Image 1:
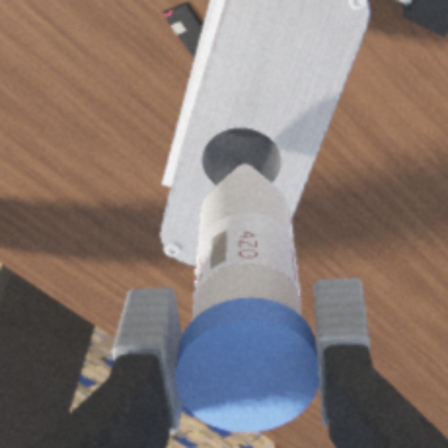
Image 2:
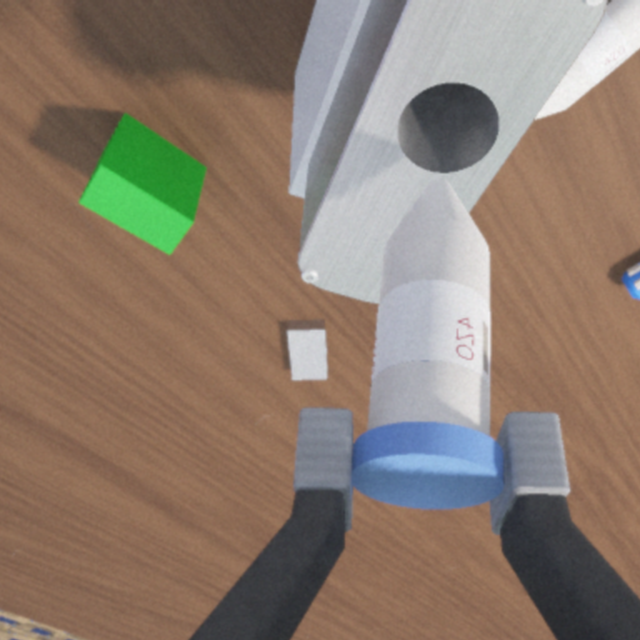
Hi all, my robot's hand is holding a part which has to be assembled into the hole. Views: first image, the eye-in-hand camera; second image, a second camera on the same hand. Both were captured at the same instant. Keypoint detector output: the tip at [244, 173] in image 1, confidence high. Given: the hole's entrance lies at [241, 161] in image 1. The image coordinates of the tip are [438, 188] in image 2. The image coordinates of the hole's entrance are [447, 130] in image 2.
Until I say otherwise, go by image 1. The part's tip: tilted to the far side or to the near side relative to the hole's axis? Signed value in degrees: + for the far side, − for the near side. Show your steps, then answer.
Tip at [244, 173]
50 mm back along its center line: [246, 292]
If it were straight, that would be at [233, 305]
The difference has a component of 13.2 px to the near side
At about 3.42 px/mm, that's 13.2 / 3.42 = 3.9 mm
Its tail end leans asin(3.9 / 50) = 4° that way, so its tip points to the far side
Answer: 4
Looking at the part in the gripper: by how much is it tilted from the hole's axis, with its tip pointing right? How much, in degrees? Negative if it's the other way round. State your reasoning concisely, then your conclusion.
Tip at [244, 173]
50 mm back along its center line: [246, 292]
If it were straight, that would be at [233, 305]
The difference has a component of 12.0 px right
At about 4.51 px/mm, that's 12.0 / 4.51 = 2.7 mm
Its tail end leans asin(2.7 / 50) = 3° that way, so its tip points left
Answer: -3
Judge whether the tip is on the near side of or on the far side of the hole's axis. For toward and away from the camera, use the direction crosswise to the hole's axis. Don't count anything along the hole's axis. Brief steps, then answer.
Image 1: tip at [244, 173], hole at [241, 161]
Image 2: tip at [438, 188], hole at [447, 130]
Let g be the gap along the axis, d the offset away from image 1's camera, and s the offset to the right in image 1
s ≈ 1.2 mm
In image 1 it looks 3.2 mm out along the axis: 0.57 g + 0.82 d = 3.2
In image 2 it looks 12.2 mm out along the axis: 0.58 g - 0.77 d - 0.28 s = 12.2
Solving: g = 13.9 mm, d = -5.8 mm
Answer: Near side
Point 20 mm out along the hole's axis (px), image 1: [237, 202]
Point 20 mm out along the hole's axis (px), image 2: [452, 186]
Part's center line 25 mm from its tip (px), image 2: [435, 271]
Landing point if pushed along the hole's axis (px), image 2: [436, 150]
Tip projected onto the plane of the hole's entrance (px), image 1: [247, 146]
